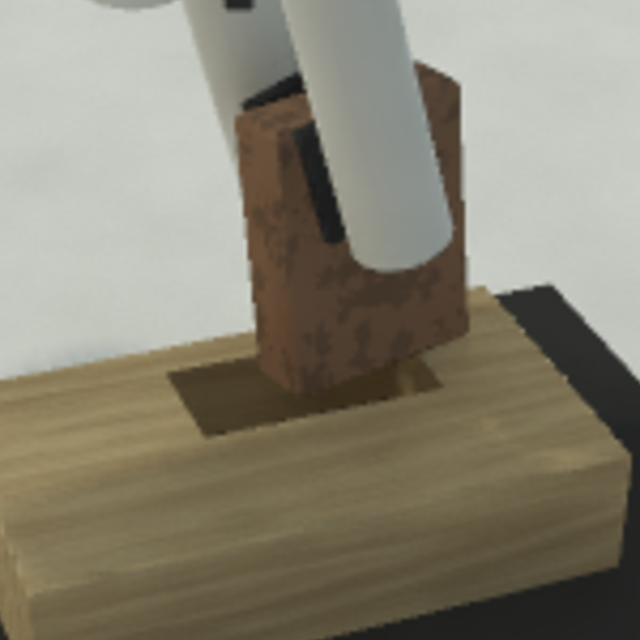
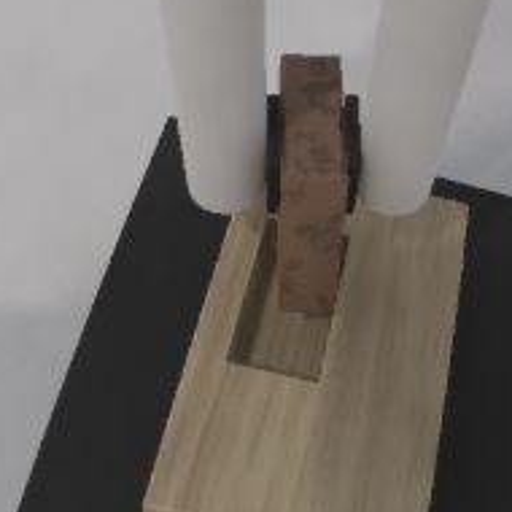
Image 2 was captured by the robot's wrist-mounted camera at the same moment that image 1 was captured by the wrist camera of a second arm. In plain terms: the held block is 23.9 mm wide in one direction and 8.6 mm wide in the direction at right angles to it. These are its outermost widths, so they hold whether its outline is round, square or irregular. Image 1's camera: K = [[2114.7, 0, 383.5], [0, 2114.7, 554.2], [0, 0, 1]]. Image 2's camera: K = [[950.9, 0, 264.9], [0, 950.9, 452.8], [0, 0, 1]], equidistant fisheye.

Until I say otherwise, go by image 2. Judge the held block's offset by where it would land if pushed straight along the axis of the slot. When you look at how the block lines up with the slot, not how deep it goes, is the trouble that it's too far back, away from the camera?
Yes
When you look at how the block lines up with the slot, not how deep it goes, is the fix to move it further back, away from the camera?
No
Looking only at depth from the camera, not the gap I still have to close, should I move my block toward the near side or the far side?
Toward the near side.
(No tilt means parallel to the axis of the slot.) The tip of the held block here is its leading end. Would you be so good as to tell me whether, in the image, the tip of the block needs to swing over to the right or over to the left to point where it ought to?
It needs to swing 5° over to the left.
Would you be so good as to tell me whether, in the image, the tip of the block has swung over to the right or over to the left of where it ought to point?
It has swung 5° over to the right.
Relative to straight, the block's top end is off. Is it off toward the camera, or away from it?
toward
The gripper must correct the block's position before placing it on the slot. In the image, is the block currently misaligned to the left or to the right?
To the right
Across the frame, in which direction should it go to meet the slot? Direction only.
left
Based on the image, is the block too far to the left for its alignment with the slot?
No
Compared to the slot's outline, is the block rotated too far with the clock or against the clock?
against
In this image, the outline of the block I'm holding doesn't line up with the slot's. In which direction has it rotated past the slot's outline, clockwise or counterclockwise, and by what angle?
Counterclockwise, 12°.
